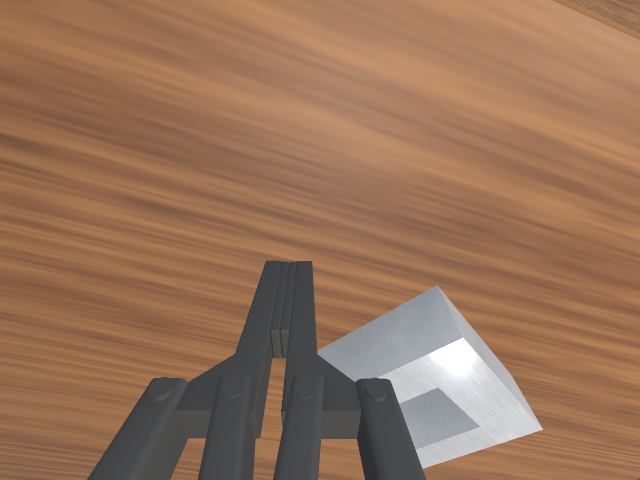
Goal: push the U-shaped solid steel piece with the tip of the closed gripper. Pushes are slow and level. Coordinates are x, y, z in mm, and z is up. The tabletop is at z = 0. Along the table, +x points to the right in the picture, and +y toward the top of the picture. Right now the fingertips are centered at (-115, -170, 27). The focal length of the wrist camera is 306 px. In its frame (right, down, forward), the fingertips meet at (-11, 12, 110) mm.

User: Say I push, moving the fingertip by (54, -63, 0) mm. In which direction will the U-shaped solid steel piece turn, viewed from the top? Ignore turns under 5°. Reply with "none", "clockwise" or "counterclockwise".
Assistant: none

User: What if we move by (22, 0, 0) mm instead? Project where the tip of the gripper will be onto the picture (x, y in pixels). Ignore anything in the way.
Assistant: (350, 273)

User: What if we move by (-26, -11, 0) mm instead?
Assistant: (222, 297)
